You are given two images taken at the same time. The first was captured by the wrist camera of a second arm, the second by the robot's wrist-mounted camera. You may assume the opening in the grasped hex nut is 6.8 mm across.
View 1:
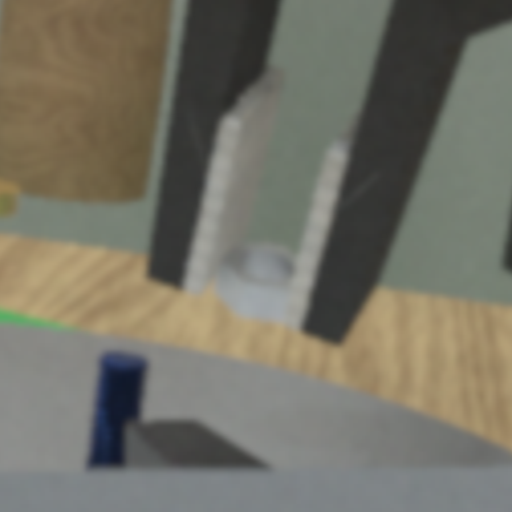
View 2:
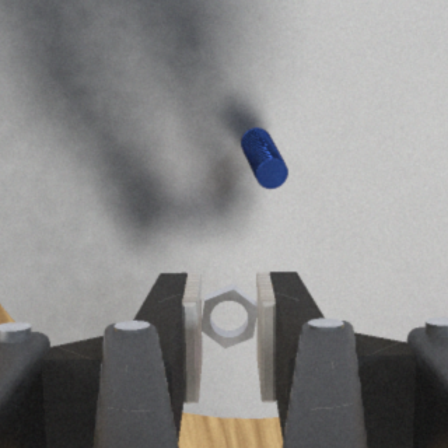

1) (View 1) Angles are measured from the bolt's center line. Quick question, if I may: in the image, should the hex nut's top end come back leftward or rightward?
It should come back 4° leftward.
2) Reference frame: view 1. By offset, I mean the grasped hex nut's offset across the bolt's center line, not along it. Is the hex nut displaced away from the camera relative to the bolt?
Yes
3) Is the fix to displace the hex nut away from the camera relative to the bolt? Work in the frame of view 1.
No
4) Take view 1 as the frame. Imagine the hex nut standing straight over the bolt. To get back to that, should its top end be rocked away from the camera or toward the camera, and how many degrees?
Away from the camera, 21 degrees.
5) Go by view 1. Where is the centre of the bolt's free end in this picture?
(124, 357)
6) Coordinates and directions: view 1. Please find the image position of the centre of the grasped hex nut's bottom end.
(257, 298)
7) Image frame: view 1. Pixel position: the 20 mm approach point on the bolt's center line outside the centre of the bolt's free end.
(146, 187)
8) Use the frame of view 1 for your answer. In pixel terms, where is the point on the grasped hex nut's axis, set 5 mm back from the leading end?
(266, 265)
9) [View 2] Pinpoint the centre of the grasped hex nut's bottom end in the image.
(229, 312)
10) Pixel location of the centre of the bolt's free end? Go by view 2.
(272, 174)
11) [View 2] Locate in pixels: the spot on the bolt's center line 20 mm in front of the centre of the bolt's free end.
(299, 227)
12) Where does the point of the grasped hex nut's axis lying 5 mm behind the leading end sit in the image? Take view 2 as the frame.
(229, 319)
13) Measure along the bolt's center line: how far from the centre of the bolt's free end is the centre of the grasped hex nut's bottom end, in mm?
4.1 mm
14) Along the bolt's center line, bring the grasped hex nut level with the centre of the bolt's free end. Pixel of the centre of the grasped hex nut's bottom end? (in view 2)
(225, 300)
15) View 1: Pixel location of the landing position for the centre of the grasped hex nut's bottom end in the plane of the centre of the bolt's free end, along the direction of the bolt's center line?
(253, 330)
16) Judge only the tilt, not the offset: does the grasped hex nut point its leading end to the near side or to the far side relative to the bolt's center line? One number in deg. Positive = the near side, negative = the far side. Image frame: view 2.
-21
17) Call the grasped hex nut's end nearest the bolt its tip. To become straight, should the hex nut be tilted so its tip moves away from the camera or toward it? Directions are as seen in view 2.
It should be tilted so its tip moves toward the camera.
